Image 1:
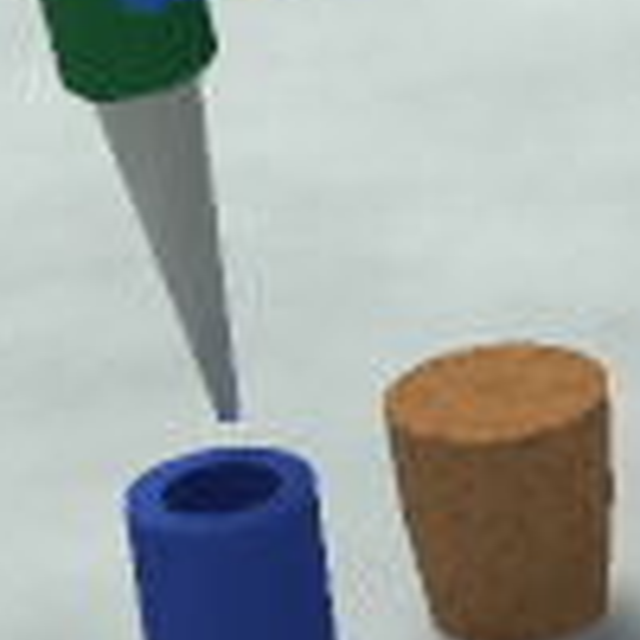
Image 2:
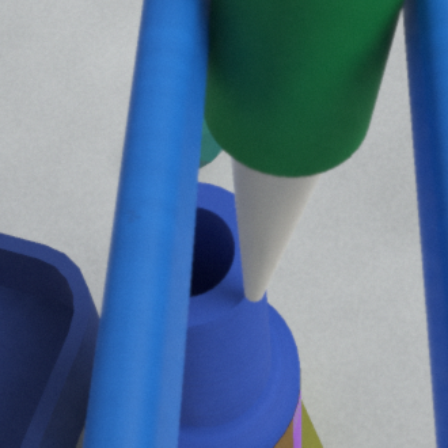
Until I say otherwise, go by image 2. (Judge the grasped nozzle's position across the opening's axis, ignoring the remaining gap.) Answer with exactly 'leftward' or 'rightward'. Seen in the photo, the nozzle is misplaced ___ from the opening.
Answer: rightward
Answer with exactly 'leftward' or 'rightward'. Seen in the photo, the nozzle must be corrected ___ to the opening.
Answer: leftward
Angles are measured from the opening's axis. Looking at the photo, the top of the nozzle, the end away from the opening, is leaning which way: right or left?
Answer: right
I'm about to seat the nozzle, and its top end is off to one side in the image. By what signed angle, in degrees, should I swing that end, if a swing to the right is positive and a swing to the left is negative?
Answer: -7°
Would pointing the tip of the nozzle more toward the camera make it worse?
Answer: Yes
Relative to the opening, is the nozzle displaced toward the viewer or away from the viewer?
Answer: Toward the viewer
